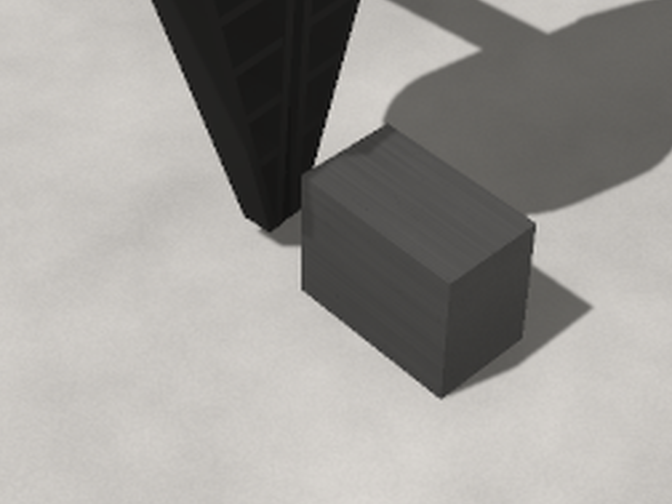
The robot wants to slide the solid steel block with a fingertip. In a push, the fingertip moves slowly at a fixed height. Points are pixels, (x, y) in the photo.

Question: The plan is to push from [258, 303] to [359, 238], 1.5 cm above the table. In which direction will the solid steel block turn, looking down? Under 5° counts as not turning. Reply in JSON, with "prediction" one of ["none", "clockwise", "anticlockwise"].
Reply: {"prediction": "clockwise"}
